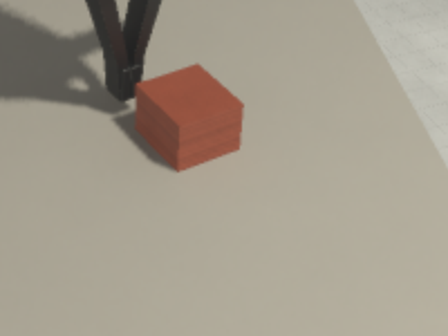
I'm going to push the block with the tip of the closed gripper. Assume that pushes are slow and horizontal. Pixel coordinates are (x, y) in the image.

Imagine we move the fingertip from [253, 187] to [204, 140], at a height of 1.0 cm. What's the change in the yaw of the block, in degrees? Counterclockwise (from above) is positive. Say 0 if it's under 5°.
0
